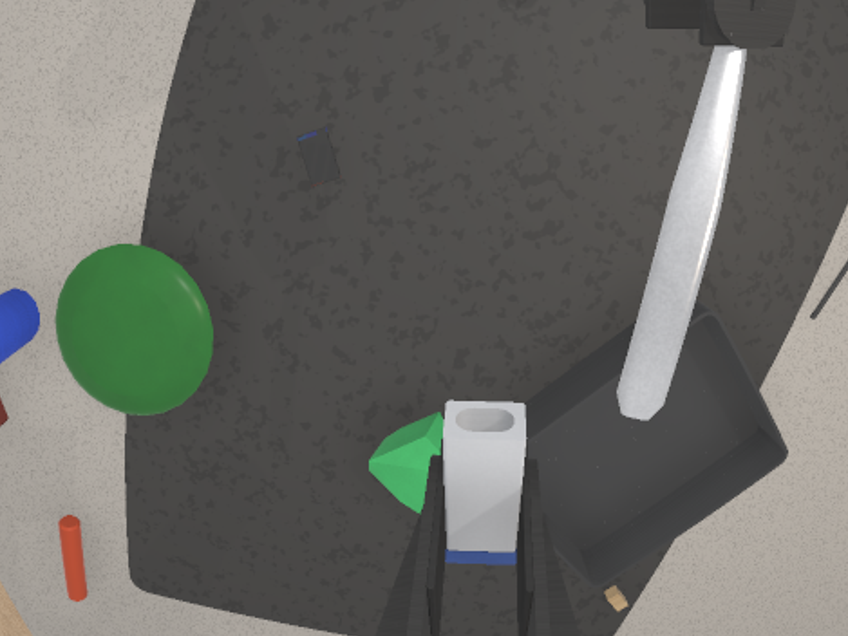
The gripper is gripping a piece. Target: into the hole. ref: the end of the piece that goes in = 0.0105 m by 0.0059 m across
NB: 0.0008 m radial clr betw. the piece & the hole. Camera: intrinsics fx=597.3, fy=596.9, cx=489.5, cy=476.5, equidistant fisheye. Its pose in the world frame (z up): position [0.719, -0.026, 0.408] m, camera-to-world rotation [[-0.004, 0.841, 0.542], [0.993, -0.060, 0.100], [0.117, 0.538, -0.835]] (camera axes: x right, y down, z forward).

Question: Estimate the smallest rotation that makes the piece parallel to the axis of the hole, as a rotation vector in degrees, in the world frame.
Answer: [3, 16, 11]
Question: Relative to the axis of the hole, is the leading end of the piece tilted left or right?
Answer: Left
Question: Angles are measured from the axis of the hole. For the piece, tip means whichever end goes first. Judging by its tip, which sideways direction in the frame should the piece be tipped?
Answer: Right
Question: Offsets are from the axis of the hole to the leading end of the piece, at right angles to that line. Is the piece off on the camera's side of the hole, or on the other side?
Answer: the other side
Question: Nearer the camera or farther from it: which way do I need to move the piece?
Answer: Nearer the camera.
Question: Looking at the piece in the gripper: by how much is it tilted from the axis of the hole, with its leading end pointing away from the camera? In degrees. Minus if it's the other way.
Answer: -19.0
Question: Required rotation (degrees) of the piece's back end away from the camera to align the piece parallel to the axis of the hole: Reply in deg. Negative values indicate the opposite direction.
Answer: -19.0
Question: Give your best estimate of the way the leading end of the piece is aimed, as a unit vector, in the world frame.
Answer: [0.98, -0.20, 0.07]
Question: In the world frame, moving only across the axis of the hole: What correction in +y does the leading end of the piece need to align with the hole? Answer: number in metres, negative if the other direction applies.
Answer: -0.0315
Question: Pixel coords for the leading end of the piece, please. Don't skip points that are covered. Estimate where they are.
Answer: (634, 415)
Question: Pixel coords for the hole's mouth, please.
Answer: (485, 419)
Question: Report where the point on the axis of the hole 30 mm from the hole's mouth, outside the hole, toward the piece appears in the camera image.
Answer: (489, 288)
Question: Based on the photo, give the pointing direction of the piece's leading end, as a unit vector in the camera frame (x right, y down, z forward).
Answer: [-0.20, 0.87, 0.45]
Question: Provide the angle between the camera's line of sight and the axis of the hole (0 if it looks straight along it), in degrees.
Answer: 50.2
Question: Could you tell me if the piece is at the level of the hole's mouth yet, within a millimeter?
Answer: Yes
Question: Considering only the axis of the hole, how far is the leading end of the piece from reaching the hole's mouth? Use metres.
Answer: 0.0010 m
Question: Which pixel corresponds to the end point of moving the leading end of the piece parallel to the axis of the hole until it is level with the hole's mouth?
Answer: (634, 419)
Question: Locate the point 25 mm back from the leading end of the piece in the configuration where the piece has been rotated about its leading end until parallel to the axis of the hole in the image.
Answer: (658, 312)
